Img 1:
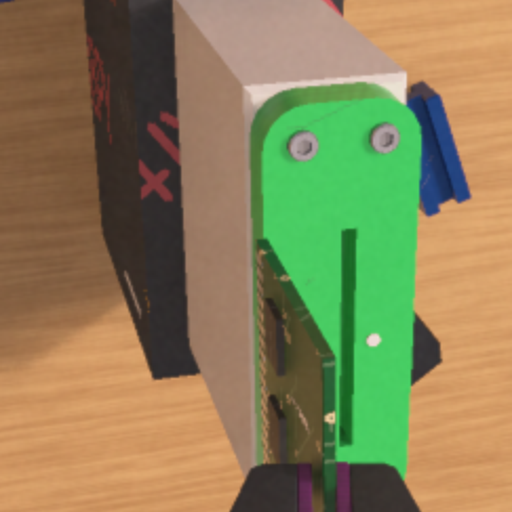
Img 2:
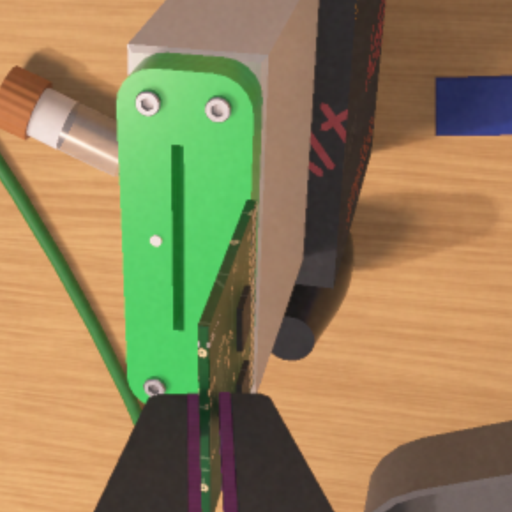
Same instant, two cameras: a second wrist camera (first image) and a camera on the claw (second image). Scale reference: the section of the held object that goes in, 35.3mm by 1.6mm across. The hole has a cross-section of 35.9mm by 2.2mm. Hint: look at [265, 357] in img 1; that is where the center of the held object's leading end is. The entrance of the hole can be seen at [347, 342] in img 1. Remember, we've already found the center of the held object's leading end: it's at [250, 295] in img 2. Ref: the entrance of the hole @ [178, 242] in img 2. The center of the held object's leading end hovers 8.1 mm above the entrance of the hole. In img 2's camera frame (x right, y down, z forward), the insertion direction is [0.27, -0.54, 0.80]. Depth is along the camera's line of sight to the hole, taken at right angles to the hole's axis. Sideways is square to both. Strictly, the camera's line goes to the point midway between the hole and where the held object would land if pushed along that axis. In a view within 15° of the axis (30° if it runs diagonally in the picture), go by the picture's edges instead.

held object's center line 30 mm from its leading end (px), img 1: [317, 468]
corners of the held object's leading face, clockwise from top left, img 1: [255, 238], [267, 237], [274, 465], [263, 466]
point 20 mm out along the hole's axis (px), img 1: [389, 408]
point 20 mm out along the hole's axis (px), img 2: [145, 303]
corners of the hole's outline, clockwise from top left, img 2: [170, 144], [183, 145], [184, 331], [173, 329]
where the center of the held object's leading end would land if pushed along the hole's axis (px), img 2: [259, 271]
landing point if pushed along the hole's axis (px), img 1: [251, 331]
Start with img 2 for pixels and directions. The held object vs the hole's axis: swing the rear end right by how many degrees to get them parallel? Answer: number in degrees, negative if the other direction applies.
-1.7
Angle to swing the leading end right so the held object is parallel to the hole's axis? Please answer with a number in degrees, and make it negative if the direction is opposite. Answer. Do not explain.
1.7
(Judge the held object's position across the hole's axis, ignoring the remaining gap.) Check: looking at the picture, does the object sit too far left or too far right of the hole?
Too far right
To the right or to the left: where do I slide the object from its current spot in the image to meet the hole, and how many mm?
To the left, 14.6 mm
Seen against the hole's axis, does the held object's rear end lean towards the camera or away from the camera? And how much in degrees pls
away, 0.5°
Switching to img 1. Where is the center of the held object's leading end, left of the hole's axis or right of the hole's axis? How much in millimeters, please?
left, 11.2 mm
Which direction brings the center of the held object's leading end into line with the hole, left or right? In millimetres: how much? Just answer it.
right, 11.2 mm
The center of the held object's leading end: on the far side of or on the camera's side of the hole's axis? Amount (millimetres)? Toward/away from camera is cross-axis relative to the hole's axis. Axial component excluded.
camera's side, 9.6 mm
